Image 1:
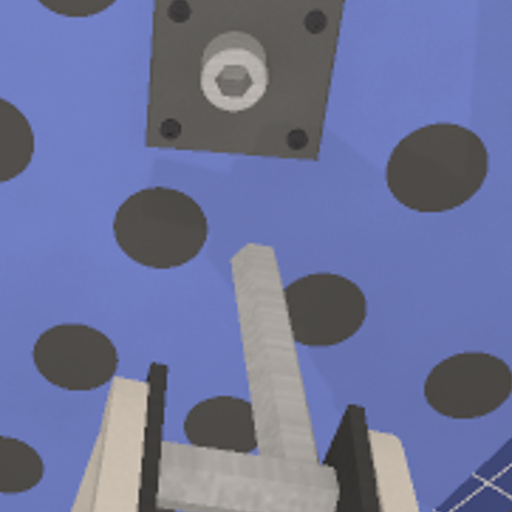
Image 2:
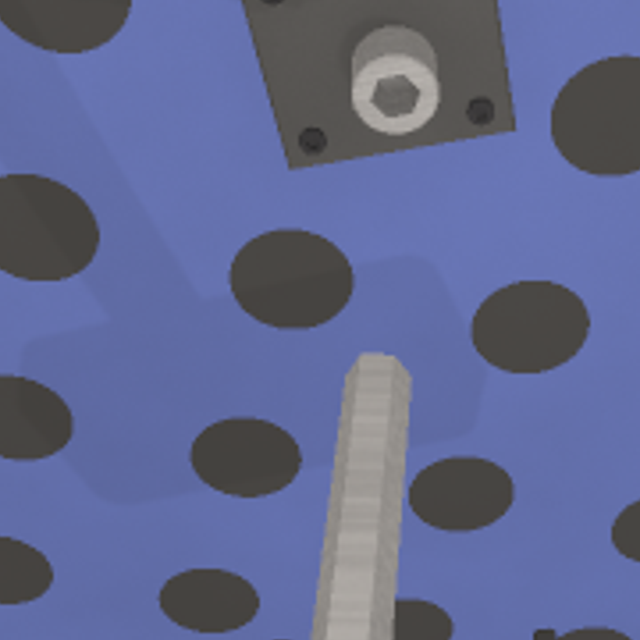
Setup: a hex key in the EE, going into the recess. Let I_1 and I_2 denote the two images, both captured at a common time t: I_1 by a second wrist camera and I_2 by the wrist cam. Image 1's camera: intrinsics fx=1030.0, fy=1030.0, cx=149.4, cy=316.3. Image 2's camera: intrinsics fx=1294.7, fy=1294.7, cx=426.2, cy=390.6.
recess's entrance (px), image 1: (234, 81)
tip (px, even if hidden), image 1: (254, 261)
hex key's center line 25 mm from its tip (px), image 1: (272, 360)
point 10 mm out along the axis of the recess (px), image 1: (234, 101)
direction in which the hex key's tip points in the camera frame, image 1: [-0.01, -0.58, 0.81]
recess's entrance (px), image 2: (395, 96)
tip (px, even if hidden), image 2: (378, 373)
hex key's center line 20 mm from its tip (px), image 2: (366, 497)
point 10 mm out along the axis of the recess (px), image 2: (396, 128)
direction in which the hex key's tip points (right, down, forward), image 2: [0.04, -0.66, 0.75]
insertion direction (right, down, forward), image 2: [-0.04, -0.65, 0.76]
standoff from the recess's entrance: 68.2 mm
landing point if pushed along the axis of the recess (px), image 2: (374, 95)
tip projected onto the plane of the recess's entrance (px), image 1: (249, 86)
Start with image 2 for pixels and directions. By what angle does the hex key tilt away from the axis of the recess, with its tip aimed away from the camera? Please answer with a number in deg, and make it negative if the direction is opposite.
-1
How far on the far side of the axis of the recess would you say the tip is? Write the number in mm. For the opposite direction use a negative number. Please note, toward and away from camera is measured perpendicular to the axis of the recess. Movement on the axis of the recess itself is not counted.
-0.3
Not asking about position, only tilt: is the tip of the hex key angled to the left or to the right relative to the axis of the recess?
right
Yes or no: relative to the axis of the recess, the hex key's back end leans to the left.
yes
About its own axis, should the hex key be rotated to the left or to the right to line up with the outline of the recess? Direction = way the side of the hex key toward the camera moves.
left
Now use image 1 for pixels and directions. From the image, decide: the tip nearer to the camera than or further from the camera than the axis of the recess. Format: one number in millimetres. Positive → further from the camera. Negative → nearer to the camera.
1.2
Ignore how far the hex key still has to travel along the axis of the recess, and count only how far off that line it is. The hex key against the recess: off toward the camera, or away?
away
